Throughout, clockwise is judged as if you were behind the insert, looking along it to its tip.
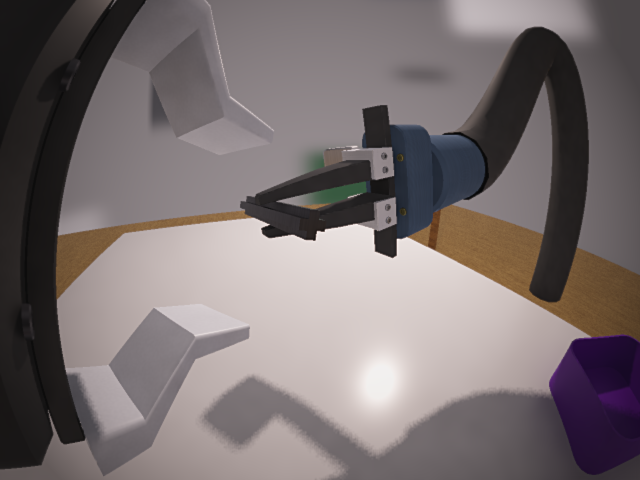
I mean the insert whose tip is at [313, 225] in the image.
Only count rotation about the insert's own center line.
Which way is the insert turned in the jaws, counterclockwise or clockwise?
Counterclockwise
